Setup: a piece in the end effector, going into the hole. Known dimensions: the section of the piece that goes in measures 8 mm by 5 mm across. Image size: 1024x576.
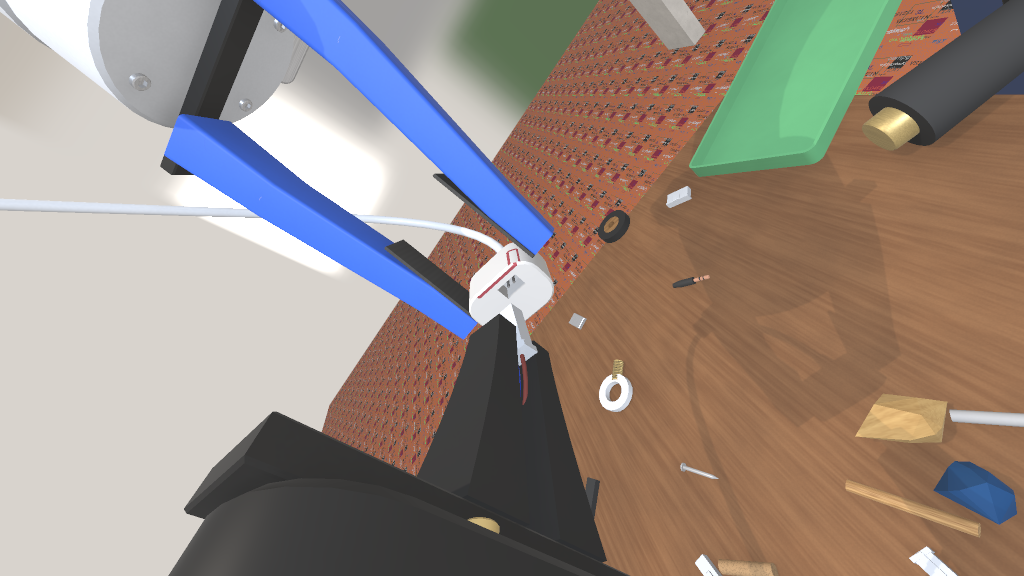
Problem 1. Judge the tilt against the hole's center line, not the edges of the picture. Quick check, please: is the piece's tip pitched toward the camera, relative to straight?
Yes
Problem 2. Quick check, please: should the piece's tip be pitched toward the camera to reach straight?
No
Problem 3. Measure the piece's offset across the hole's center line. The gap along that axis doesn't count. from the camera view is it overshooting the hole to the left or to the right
to the left
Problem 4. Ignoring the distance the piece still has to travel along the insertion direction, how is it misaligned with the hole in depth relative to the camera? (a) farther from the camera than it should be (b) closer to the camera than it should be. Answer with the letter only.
a
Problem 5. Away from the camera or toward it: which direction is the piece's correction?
Toward the camera.
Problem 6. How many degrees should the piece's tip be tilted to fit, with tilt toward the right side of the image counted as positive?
6°
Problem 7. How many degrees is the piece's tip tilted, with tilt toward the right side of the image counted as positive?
-6°
